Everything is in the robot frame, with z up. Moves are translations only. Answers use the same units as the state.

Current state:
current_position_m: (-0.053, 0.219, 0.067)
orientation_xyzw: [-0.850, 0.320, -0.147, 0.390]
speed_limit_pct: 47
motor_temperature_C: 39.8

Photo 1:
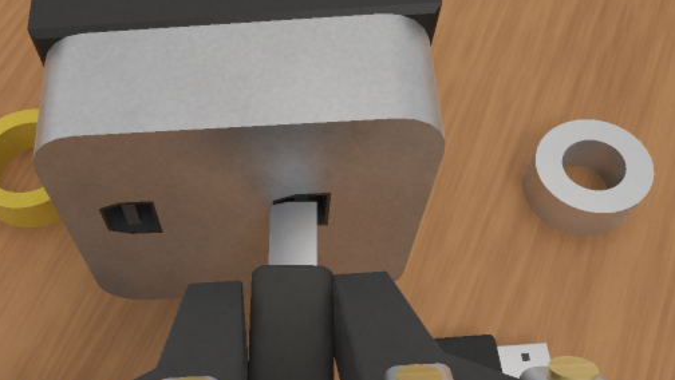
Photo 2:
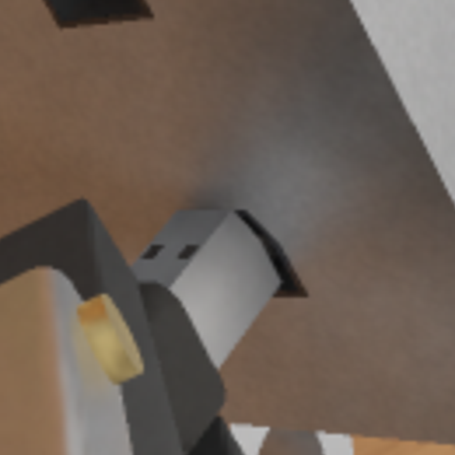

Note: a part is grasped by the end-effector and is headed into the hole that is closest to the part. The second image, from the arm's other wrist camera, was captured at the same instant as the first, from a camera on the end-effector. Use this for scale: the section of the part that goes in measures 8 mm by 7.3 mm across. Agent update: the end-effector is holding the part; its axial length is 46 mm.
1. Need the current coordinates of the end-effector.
(-0.053, 0.219, 0.067)
